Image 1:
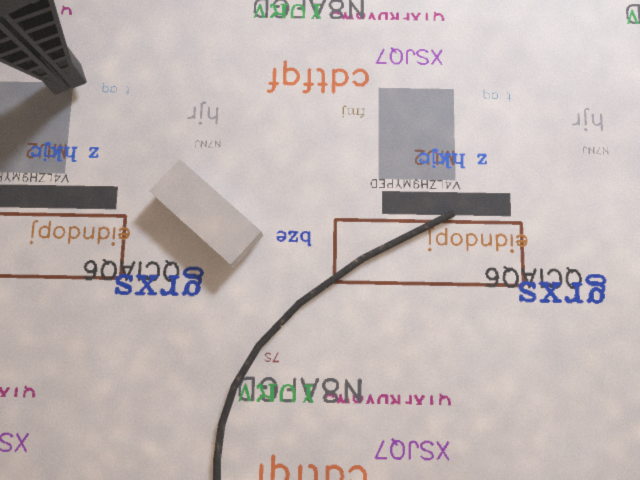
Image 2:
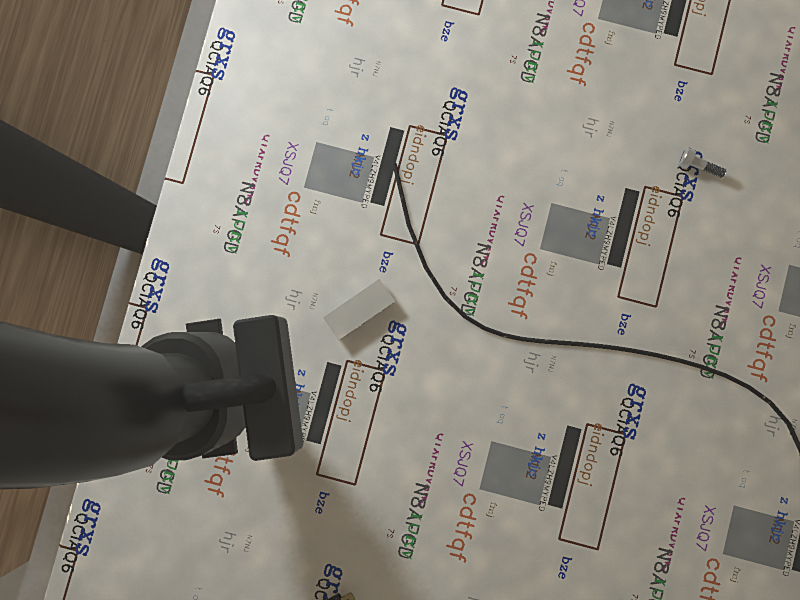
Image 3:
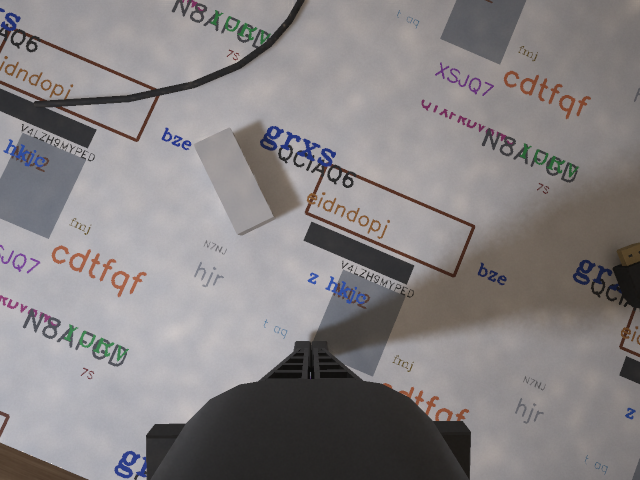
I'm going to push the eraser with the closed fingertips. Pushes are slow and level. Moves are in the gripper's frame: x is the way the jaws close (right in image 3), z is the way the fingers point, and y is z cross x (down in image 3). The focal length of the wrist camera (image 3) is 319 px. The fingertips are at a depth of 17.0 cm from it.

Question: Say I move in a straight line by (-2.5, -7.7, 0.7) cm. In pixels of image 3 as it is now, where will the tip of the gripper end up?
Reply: (265, 207)

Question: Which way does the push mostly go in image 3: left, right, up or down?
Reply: up

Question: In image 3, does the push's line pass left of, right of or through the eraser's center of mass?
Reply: Right of it

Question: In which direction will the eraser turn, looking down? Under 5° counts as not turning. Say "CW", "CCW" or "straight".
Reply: CCW

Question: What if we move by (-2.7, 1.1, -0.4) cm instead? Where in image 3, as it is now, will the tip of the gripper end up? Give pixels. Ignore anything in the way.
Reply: (258, 377)

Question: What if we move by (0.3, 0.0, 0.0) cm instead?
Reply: (315, 352)

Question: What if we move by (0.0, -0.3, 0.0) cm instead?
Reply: (311, 346)
